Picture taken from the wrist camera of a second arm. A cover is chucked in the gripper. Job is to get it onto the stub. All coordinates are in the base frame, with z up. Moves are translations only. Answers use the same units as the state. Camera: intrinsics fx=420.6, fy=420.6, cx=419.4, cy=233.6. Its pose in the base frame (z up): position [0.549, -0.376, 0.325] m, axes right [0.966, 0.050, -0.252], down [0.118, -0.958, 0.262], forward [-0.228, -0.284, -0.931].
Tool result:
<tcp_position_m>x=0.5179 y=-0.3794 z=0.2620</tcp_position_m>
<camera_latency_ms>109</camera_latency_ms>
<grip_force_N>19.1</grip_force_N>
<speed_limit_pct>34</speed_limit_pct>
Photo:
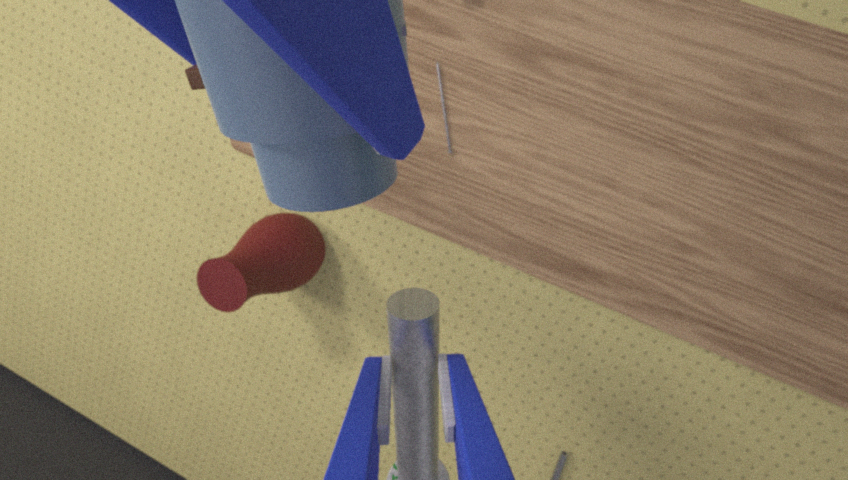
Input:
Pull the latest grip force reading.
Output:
19.1 N
